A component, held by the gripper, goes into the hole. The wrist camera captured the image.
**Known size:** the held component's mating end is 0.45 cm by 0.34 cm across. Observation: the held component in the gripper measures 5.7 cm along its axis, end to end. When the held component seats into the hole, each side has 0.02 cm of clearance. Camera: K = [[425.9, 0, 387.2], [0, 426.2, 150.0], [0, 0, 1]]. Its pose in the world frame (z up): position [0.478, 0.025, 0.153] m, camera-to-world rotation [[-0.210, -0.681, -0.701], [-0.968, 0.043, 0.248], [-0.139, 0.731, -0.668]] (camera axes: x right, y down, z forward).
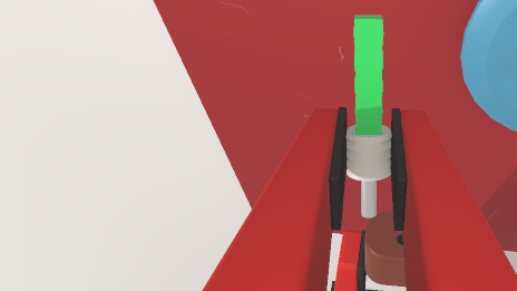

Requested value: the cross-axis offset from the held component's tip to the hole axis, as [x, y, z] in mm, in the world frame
[-3.0, -11.2, -1.9]
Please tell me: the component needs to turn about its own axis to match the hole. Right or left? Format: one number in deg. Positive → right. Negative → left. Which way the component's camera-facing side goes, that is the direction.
-6.5
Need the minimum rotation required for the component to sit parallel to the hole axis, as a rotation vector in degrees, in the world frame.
[-5, -21, -4]
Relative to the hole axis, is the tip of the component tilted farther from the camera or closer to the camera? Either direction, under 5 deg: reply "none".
Closer
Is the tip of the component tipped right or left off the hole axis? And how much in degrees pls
Right, 2.9 deg
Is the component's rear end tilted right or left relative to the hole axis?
Left
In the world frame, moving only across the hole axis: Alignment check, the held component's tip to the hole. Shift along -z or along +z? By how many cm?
-z, 0.19 cm
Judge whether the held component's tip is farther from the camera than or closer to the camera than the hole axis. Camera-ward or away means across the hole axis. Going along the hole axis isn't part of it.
Closer
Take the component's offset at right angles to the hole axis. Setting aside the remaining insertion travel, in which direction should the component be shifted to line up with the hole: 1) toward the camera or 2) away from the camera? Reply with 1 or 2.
2
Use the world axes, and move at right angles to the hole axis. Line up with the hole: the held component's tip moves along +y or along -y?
-y
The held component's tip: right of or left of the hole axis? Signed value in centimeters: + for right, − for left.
-1.17
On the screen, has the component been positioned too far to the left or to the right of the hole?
It has been positioned too far to the left.
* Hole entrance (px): (404, 239)
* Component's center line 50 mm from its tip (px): (368, 45)
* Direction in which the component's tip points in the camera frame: [-0.02, 0.89, 0.45]
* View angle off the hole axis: 29.9 deg
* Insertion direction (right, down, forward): [-0.04, 0.66, 0.75]
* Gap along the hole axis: 1.46 cm
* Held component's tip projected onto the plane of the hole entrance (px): (368, 239)
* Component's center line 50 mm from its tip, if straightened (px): (371, 83)
